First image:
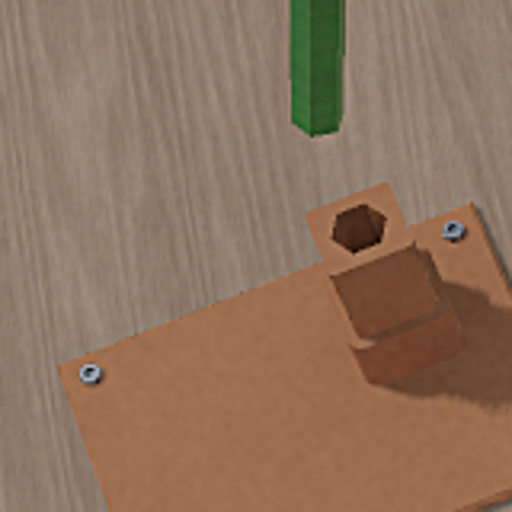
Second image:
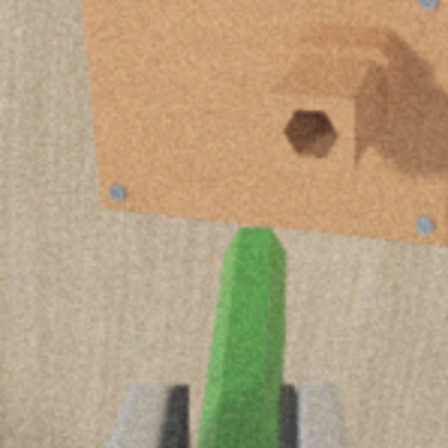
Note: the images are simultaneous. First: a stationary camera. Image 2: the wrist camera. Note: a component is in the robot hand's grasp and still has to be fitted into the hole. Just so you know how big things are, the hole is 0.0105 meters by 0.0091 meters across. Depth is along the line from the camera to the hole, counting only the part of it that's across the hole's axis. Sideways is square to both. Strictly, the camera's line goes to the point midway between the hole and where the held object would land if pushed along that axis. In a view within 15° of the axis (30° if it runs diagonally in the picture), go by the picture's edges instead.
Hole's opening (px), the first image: (359, 228)
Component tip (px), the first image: (317, 118)
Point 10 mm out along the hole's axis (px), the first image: (345, 196)
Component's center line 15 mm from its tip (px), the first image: (317, 57)
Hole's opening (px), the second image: (311, 133)
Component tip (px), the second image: (255, 250)
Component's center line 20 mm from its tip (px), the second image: (249, 329)
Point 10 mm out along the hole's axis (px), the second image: (296, 157)
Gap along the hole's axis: 36.3 mm
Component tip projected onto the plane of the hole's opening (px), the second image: (316, 147)
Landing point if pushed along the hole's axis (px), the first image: (369, 237)

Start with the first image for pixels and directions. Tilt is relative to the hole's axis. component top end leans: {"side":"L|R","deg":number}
{"side":"R","deg":15.1}

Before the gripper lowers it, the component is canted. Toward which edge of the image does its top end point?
Right

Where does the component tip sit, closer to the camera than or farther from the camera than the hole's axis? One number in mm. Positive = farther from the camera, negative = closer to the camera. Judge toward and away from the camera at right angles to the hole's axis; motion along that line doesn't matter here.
-2.6

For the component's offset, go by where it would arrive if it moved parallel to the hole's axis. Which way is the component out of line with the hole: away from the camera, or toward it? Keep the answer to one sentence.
It is out of line toward the camera.

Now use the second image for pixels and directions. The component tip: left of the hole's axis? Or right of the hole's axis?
Right

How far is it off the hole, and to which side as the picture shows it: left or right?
2.2 mm to the right

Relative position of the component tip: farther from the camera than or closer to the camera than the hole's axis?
Farther

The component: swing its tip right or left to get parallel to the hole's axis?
Right

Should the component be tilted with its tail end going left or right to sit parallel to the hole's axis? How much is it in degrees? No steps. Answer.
12.5 degrees left
